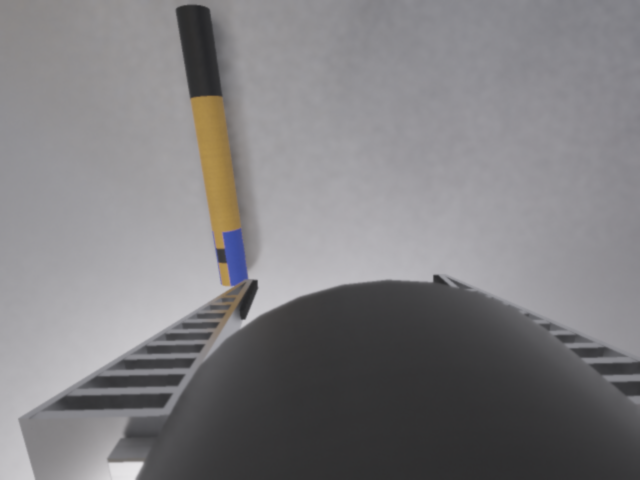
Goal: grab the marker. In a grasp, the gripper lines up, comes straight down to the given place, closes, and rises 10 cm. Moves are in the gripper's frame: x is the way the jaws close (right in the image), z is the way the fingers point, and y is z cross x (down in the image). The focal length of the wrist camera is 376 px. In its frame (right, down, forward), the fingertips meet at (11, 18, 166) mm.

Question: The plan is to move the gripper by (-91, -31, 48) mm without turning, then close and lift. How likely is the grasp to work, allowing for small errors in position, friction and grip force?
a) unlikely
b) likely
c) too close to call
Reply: c

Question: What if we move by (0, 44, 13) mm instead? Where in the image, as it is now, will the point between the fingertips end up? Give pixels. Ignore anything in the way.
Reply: (344, 353)

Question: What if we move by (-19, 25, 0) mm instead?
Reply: (305, 332)

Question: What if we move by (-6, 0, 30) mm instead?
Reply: (330, 260)

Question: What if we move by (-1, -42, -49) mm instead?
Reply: (352, 207)
